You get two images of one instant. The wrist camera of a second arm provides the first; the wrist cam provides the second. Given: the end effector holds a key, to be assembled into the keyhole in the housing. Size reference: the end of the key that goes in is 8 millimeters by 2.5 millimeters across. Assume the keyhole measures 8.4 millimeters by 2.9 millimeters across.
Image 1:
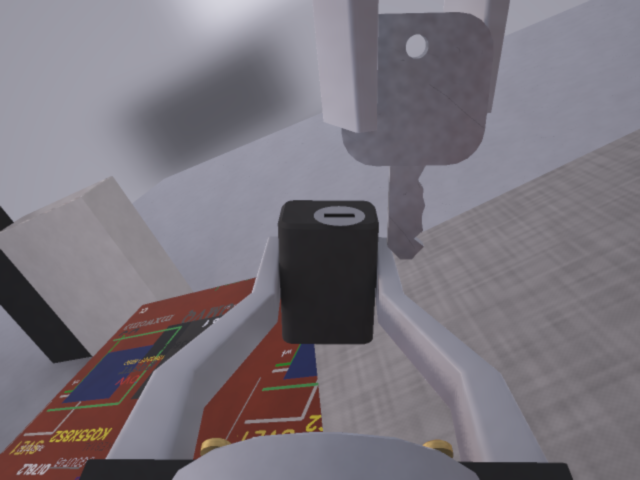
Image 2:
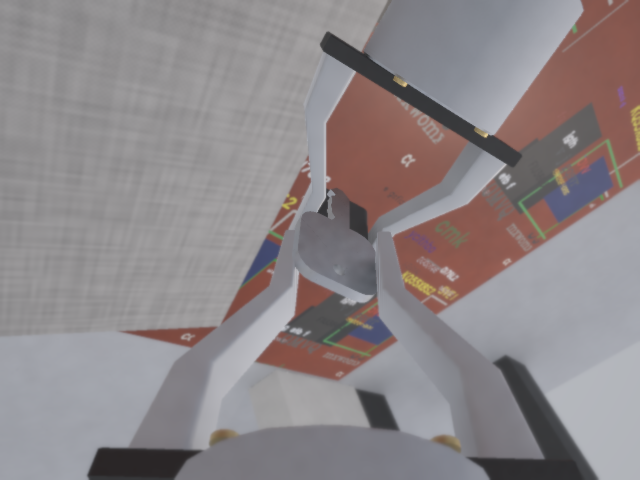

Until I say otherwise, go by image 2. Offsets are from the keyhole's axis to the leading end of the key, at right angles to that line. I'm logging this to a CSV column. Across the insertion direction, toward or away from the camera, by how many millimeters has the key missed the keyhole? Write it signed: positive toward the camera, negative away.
33.1

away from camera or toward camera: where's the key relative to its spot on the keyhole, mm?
toward camera, 33.1 mm

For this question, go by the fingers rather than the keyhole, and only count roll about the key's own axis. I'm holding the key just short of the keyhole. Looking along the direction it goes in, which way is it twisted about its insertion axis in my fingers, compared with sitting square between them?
Clockwise

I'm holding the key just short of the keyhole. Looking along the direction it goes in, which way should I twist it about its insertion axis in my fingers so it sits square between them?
Counterclockwise

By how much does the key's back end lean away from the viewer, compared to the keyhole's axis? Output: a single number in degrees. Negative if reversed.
1

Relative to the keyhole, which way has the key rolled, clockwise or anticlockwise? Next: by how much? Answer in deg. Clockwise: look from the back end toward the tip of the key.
1 degree clockwise
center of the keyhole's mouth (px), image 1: [339, 215]
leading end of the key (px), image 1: [405, 256]
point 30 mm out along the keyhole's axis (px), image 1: [341, 102]
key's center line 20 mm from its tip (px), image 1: [409, 166]
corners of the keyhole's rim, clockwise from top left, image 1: [324, 213], [354, 213], [355, 217], [323, 217]
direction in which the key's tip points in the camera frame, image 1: [0.02, 0.91, 0.42]
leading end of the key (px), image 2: [337, 191]
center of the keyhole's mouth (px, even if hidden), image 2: [327, 259]
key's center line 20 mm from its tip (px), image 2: [337, 226]
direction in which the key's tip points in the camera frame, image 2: [0.03, -0.63, 0.78]
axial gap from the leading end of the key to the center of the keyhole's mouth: 2.9 mm
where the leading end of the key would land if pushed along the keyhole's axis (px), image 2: [338, 187]
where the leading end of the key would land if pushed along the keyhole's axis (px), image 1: [404, 268]
